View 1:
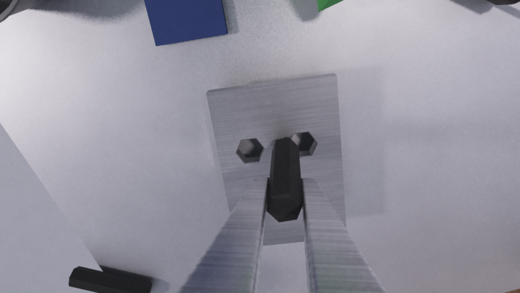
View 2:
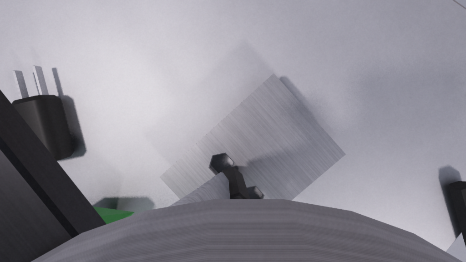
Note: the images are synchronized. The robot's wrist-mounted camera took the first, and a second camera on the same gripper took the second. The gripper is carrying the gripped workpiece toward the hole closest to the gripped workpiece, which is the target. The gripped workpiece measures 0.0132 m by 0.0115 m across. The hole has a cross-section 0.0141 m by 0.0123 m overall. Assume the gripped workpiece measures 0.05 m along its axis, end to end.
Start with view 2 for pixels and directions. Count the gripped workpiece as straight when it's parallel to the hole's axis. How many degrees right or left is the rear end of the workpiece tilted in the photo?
4.9° right.

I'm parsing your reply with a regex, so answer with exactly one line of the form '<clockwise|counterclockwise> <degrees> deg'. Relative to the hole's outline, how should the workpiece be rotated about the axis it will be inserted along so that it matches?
clockwise 6.0 deg

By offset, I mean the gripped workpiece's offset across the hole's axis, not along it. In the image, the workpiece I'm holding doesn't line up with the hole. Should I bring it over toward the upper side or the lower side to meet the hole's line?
upper

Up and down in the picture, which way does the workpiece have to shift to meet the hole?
Up

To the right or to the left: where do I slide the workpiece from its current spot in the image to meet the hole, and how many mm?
To the left, 5.6 mm

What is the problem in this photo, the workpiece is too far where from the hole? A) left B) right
B

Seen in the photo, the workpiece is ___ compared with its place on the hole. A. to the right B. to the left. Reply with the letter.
A
